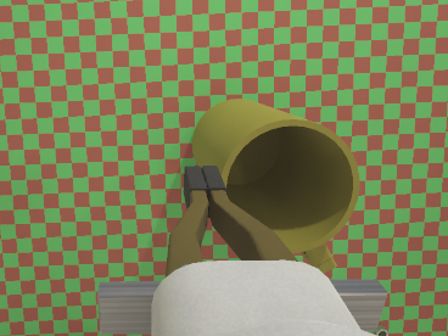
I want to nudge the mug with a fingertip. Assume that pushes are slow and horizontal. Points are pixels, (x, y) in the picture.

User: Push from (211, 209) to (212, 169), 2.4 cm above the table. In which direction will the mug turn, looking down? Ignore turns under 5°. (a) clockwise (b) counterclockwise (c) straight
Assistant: a

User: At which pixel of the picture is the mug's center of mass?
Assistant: (258, 166)

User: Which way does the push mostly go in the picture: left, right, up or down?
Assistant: up
